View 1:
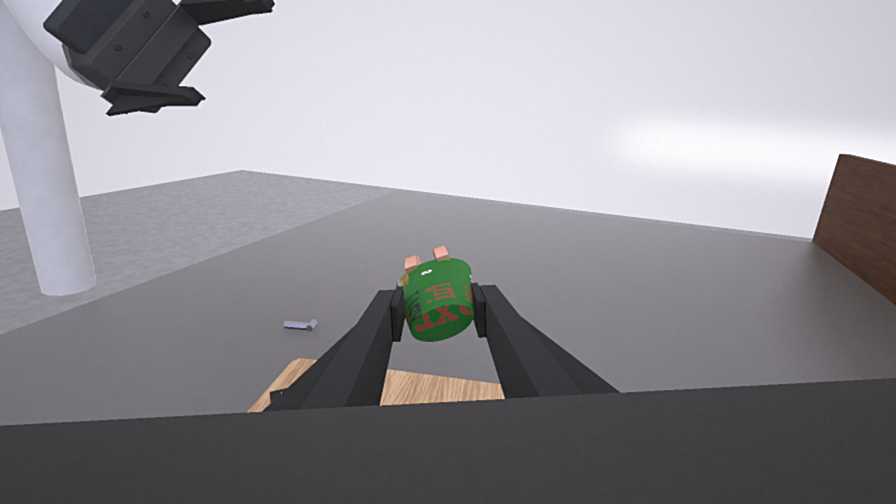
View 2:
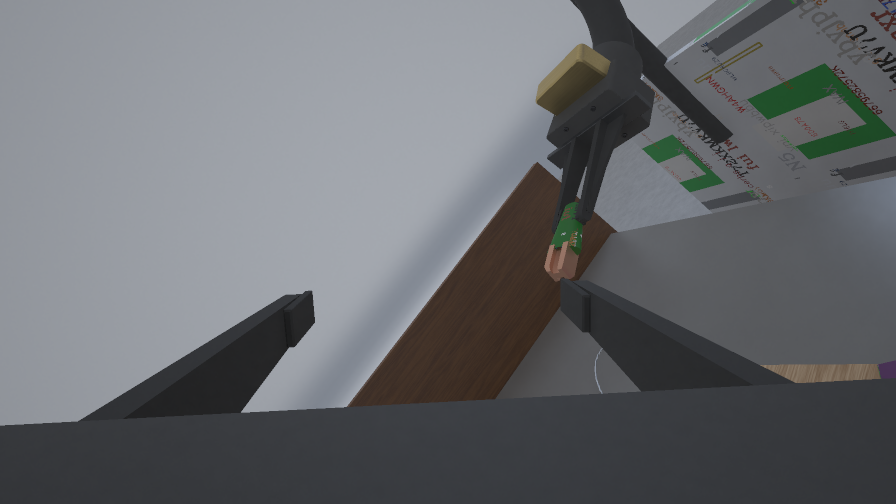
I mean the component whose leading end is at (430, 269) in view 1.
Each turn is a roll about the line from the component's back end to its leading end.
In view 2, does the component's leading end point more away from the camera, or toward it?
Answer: toward

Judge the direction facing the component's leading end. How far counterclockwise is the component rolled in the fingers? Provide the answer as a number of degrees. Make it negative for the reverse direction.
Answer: -16

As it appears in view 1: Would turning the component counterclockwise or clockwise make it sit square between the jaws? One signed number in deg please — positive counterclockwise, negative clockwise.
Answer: -16
